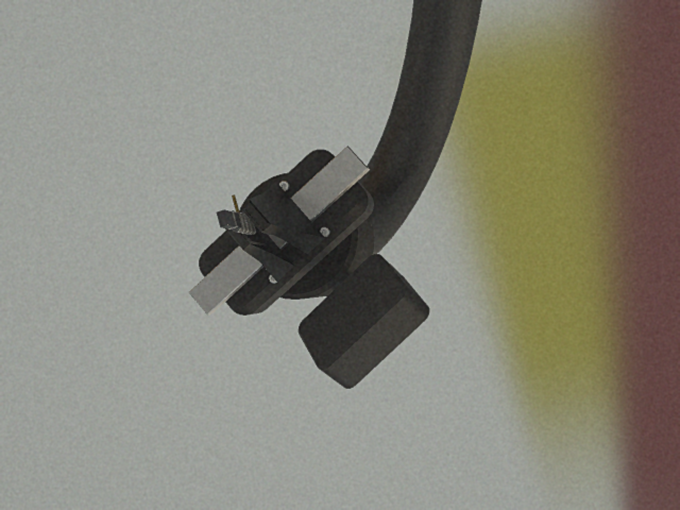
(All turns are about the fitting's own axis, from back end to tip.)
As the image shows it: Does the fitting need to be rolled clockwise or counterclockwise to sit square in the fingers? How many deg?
counterclockwise, 26°
